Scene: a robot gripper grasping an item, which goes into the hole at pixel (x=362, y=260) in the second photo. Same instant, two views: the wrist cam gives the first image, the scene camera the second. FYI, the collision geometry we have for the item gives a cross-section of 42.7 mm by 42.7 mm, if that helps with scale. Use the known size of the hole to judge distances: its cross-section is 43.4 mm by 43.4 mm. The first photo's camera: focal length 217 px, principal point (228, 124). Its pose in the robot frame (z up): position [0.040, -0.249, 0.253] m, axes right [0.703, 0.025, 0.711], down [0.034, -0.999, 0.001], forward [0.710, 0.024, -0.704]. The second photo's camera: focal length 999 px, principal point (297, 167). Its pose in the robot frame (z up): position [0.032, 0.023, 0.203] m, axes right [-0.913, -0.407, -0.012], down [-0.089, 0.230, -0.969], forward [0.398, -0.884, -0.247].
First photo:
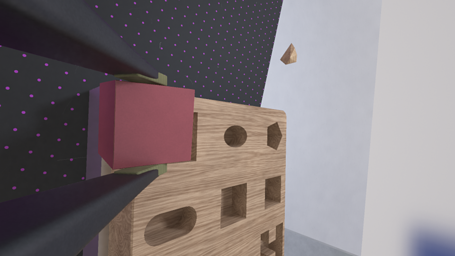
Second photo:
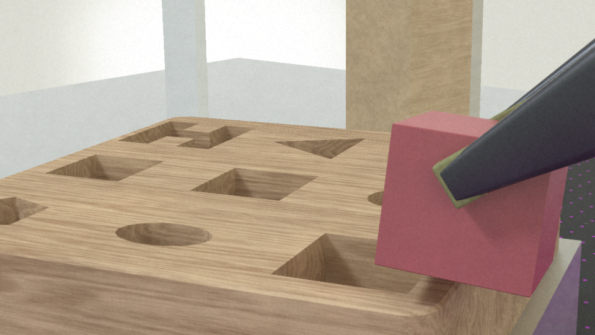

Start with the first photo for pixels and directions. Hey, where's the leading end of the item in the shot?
(135, 119)
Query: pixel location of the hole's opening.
(175, 136)
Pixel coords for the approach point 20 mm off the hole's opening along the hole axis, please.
(189, 138)
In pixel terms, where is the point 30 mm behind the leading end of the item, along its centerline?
(151, 123)
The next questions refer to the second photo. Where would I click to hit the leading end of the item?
(467, 263)
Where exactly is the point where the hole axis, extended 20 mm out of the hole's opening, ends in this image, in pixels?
(362, 199)
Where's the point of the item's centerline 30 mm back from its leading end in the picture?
(482, 160)
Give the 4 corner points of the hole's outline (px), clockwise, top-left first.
(270, 274), (325, 233), (448, 248), (407, 294)
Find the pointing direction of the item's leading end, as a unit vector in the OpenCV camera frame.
[-0.11, 0.98, 0.19]
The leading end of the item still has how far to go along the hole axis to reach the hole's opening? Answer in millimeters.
8.3 mm
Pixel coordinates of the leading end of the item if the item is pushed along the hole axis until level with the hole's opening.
(466, 290)
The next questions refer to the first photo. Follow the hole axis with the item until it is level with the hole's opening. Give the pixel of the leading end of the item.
(130, 119)
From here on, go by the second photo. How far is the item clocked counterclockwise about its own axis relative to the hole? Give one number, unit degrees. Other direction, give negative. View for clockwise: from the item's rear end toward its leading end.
2
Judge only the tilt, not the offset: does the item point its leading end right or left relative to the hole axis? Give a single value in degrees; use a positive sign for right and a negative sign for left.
-7
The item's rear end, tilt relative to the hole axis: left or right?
right
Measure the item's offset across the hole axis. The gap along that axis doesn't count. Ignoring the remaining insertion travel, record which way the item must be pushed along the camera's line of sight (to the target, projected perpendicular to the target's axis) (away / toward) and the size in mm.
Away, 22.9 mm
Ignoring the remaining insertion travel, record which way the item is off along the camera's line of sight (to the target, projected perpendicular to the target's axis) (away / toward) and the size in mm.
Toward, 22.9 mm
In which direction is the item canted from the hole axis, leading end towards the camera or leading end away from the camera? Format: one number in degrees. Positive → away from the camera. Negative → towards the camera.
-4
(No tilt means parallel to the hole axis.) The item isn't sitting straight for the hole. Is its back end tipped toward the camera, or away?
Away
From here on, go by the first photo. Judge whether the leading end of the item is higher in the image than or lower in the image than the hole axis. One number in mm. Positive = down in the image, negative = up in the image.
-12.0
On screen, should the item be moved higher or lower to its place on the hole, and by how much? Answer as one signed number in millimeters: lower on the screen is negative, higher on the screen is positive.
-12.0 mm
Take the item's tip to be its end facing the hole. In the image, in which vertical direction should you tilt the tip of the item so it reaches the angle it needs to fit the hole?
Down
